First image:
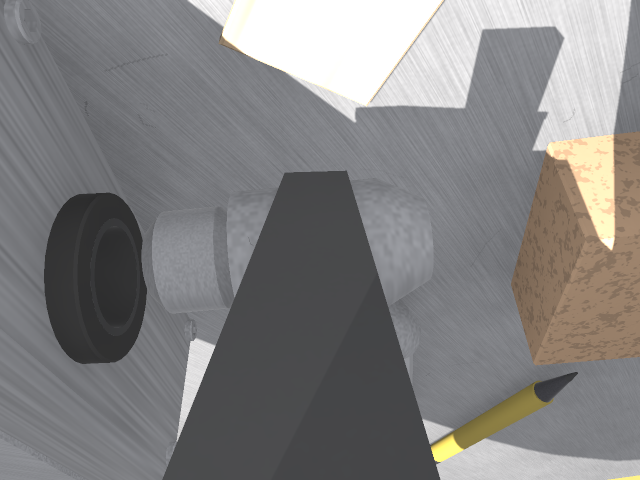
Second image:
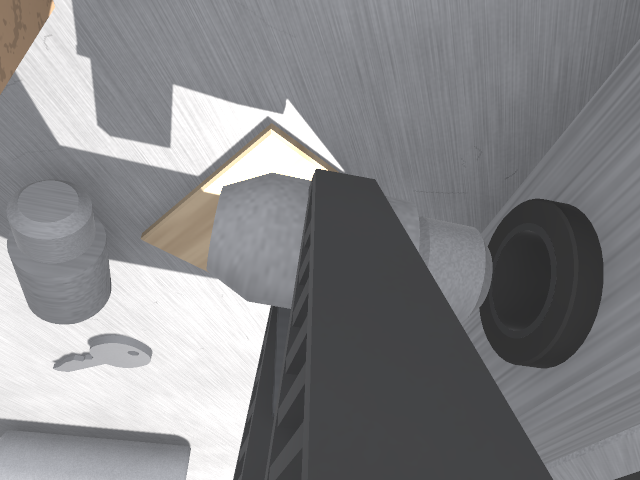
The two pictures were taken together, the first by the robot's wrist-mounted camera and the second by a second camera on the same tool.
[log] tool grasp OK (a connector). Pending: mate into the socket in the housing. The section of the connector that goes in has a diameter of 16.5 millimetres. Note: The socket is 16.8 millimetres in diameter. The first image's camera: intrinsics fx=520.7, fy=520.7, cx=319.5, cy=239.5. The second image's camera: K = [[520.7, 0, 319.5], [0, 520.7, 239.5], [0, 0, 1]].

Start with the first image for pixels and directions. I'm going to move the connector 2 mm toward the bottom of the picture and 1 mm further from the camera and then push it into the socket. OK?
No. Swing the connector's tail end 3 degrees toward the bottom of the picture, pivoting on its leading end. Then make that move, and guide it straight in.
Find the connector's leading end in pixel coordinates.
(154, 263)
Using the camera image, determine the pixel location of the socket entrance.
(117, 276)
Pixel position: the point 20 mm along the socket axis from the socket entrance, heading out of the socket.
(238, 270)
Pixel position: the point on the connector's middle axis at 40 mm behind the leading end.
(401, 240)
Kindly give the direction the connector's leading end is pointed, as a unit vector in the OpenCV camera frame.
[-1.00, 0.09, 0.02]
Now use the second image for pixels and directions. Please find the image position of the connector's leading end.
(475, 277)
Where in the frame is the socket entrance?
(519, 280)
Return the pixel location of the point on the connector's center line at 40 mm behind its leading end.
(239, 232)
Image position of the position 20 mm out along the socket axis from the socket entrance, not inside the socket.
(406, 261)
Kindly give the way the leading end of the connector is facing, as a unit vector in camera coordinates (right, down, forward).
[0.97, 0.19, 0.14]
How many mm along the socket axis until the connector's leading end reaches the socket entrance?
7 mm
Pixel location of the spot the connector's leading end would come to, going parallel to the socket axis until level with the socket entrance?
(511, 283)
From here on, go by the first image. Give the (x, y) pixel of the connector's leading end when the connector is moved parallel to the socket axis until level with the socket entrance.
(113, 265)
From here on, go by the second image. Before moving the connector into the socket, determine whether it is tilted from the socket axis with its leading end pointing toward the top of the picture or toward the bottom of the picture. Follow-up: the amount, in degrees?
down, 1 degree
